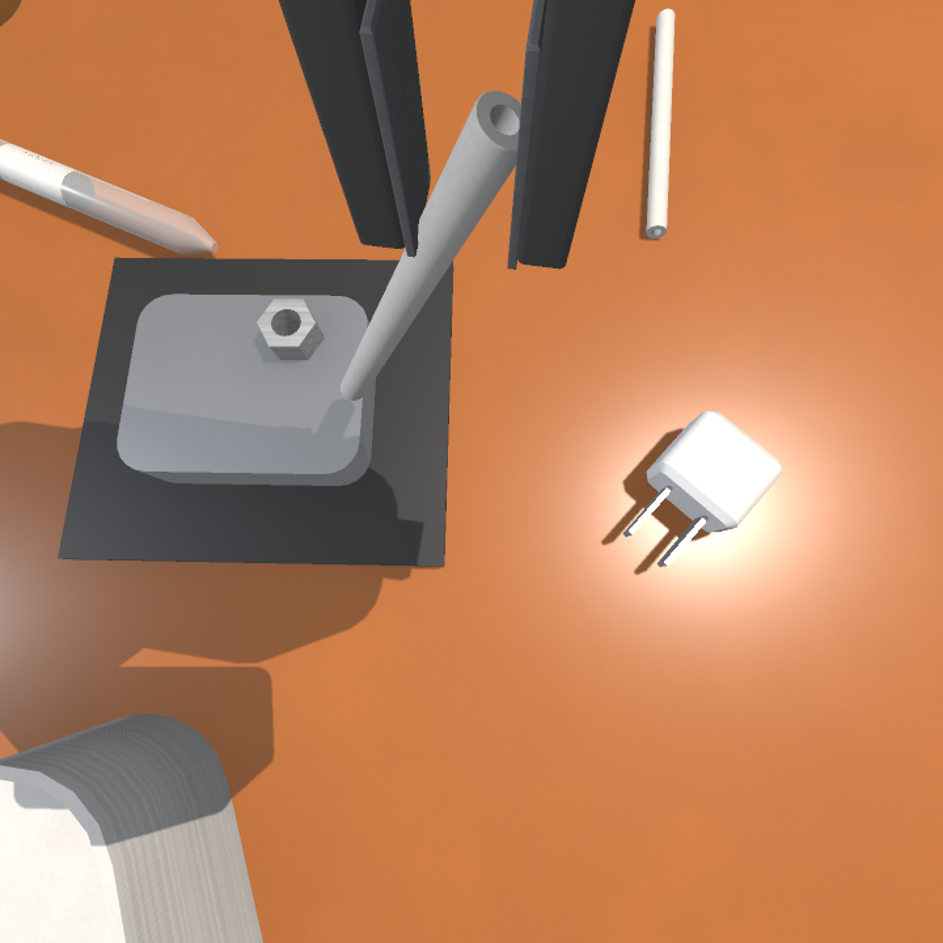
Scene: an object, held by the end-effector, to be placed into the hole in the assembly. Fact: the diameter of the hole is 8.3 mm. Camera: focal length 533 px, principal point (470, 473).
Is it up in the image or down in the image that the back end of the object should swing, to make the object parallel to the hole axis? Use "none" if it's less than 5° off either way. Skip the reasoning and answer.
none
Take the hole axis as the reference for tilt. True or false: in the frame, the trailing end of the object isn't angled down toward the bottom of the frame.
False
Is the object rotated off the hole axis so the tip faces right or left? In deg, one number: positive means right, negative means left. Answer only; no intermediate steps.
-22
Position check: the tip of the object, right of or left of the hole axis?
right
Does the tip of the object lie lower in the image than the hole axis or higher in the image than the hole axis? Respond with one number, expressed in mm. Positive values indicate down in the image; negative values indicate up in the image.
21
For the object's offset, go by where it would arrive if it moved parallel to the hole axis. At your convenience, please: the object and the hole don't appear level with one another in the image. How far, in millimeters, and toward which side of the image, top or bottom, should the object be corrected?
Toward the top, 21 mm
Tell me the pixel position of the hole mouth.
(286, 322)
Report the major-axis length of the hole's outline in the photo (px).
30 px
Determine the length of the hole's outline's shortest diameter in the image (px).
27 px
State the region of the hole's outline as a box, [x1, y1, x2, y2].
[271, 309, 300, 336]
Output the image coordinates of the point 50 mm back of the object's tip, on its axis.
(399, 306)
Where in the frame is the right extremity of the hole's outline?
(300, 322)
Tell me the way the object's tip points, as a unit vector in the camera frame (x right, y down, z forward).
[-0.37, 0.14, 0.92]
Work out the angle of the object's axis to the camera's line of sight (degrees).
19°
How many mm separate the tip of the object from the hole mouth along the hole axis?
3 mm
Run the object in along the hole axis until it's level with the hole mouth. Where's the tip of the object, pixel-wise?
(355, 392)
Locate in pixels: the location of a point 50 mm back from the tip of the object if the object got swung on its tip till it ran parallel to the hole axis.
(285, 276)
